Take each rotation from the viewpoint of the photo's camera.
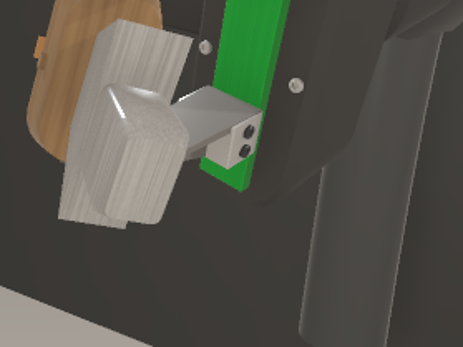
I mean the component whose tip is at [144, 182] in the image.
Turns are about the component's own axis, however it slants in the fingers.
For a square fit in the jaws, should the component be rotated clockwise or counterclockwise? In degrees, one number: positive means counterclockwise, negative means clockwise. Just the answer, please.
+15.8
